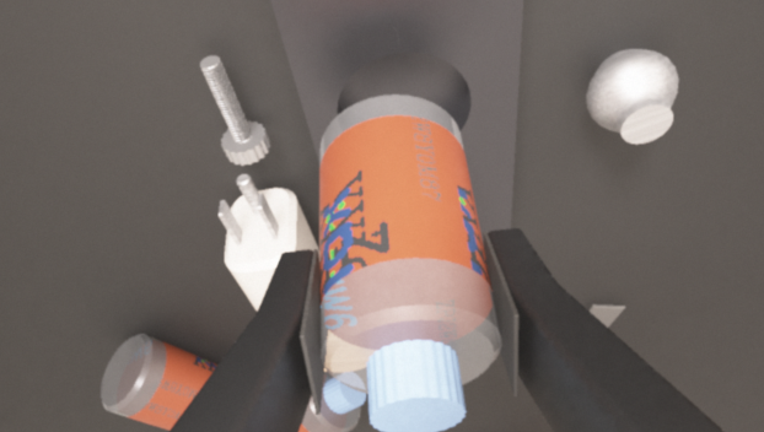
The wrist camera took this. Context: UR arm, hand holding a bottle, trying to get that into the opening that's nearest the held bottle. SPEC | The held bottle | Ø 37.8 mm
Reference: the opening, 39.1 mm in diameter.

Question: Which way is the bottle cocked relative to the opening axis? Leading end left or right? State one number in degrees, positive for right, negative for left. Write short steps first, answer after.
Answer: Leading end at [390, 147]
50 mm back along its center line: [406, 303]
If it were straight, that would be at [406, 303]
The difference has a component of 0.0 px left
At about 4.52 px/mm, that's 0.0 / 4.52 = 0.0 mm
Its back end leans asin(0.0 / 50) = 0° that way
Answer: 0
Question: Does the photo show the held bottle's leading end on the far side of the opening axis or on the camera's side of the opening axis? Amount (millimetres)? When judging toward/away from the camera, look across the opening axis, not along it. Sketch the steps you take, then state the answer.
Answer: Leading end at [390, 147], opening at [404, 110]
Gap along the axis ≈ 19.1 mm
Pushed straight in, it lands at [385, 101]
Its miss has a component of 11.3 px towards the camera
Scale that way ≈ 2.76 px/mm
Offset = 11.3 / 2.76 = 4.1 mm
Answer: camera's side, 4.1 mm
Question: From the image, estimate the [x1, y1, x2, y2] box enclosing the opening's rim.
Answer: [337, 52, 470, 159]
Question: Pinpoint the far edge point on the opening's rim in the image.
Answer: [409, 158]
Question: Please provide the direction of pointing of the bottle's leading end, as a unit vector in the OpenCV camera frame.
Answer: [-0.06, -0.81, 0.59]
